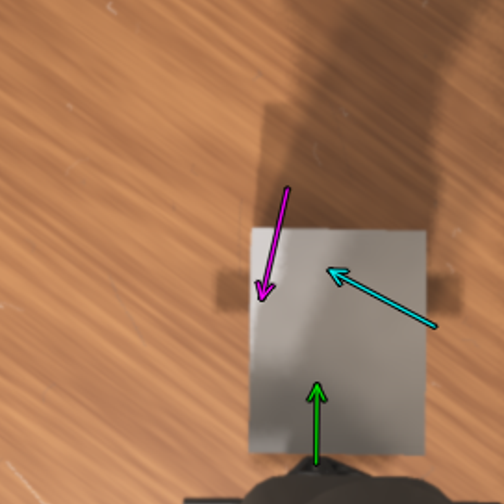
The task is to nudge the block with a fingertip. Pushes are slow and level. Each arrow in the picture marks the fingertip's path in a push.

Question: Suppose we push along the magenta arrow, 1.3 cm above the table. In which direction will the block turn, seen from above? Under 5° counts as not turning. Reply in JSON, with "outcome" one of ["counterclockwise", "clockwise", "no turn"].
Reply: {"outcome": "counterclockwise"}
